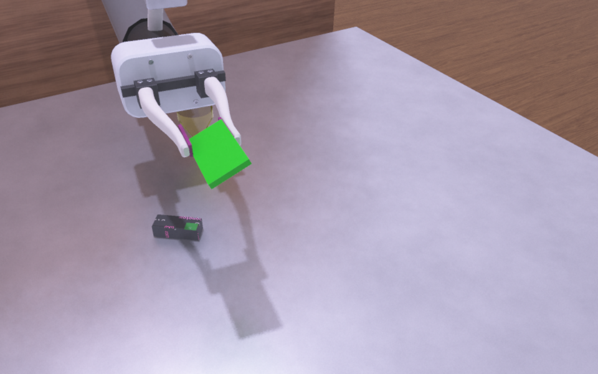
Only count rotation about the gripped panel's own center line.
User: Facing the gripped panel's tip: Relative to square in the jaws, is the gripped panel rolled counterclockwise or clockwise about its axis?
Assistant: counterclockwise
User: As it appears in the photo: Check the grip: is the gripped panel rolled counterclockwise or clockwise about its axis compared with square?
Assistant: counterclockwise
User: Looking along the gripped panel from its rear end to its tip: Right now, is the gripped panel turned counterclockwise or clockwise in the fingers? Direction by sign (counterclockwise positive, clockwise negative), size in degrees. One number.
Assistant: -24
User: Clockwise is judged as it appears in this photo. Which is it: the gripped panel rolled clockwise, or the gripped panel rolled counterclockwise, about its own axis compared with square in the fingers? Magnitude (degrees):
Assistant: counterclockwise, 24°
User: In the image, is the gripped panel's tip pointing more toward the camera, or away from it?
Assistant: toward
